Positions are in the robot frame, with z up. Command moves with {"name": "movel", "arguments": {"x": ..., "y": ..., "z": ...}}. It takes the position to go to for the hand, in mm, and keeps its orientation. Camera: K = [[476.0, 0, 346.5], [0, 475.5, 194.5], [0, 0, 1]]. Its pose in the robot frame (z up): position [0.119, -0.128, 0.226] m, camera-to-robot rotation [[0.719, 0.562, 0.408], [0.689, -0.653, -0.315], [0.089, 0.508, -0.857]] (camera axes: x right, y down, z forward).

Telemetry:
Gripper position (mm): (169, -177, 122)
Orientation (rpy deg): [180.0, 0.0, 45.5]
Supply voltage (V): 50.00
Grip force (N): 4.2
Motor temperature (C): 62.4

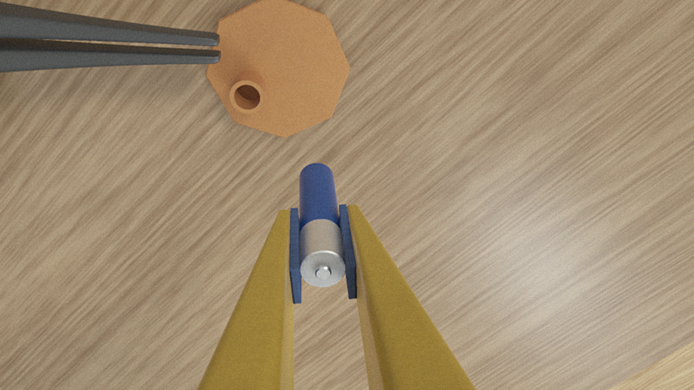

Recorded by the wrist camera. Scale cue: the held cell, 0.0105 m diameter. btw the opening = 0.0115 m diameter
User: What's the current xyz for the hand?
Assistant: (169, -177, 122)
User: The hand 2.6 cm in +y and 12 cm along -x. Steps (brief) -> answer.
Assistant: Now at (169, -177, 122)
Move by (-120, 26, 0)
x: 169 - 120 = 49
y: -177 + 26 = -151
z: 122 + 0 = 122
Answer: {"name": "movel", "arguments": {"x": 49, "y": -151, "z": 122}}
